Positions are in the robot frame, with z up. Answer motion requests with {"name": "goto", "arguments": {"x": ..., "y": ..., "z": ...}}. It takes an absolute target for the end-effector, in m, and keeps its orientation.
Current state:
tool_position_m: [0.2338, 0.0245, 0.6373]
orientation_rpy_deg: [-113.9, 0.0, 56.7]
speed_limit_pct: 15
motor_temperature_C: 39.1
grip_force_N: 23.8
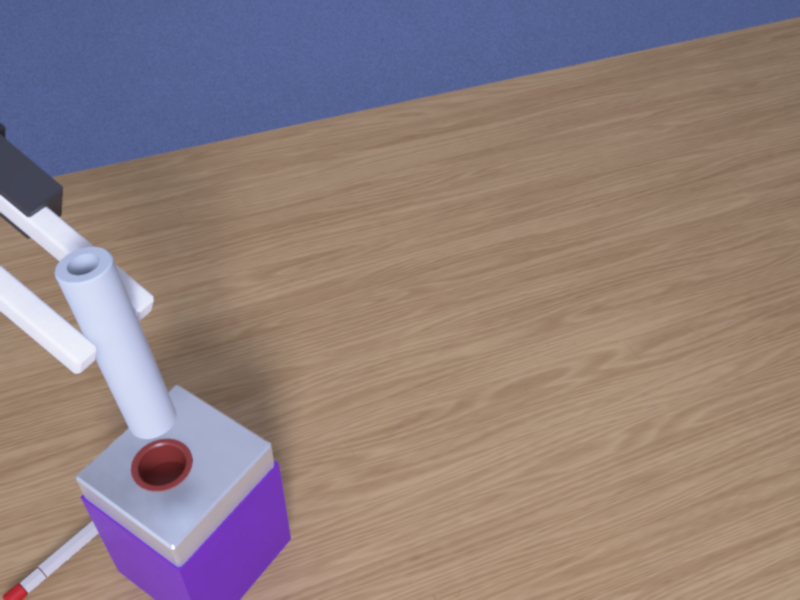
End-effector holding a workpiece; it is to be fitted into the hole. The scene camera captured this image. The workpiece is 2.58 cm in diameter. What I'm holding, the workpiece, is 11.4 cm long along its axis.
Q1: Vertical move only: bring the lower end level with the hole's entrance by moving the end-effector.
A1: {"name": "goto", "arguments": {"x": 0.2338, "y": 0.0245, "z": 0.6002}}
